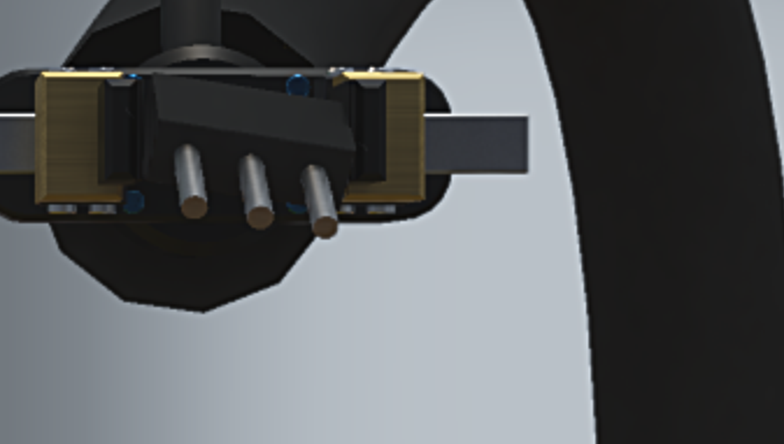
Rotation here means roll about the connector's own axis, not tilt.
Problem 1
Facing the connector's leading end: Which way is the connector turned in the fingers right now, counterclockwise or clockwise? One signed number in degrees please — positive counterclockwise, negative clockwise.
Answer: -10
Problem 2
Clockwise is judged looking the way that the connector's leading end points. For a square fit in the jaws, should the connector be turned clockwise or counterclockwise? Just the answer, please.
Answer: Clockwise
